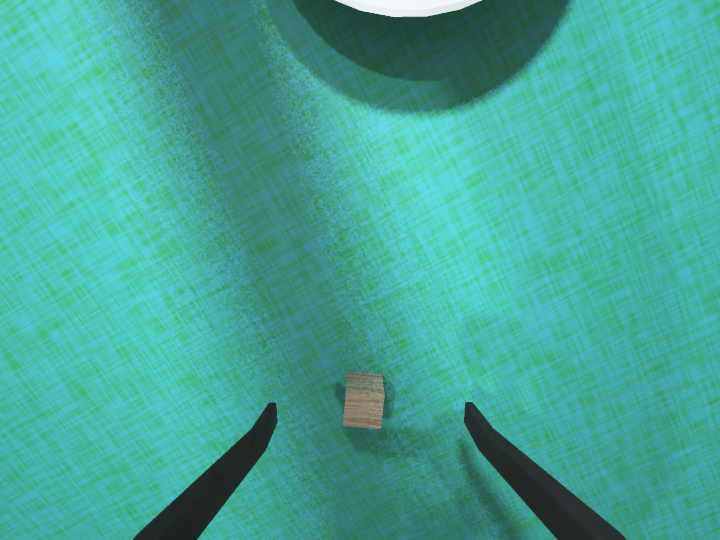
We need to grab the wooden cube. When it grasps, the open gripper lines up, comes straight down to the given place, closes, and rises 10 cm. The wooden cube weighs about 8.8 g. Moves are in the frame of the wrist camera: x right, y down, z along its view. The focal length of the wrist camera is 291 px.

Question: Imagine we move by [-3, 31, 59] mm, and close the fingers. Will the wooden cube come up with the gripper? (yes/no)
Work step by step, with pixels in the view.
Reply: Open fingertips: [296, 417] and [429, 416]
Their height above the table: 13 mm
Way in: clear.
The fingers overlap it by 11 mm from their tips.
Width at the pads: 24 mm
Once gripped, the pads press on it head-on.
Weight: about 8.8 g
Center of mass: [363, 398], 11 mm horizontally from the middle of where it's gripped
The pads can hold that.
Answer: yes

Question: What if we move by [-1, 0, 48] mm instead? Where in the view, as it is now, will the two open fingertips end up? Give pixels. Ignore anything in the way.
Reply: [296, 376] and [435, 376]

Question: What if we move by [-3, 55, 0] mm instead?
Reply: [271, 527] and [459, 527]

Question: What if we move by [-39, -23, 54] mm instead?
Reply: [240, 338] and [376, 338]

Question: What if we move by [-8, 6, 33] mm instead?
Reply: [279, 395] and [430, 394]

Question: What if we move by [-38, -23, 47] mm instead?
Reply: [238, 341] and [378, 340]

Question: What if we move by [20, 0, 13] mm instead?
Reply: [322, 400] and [493, 400]
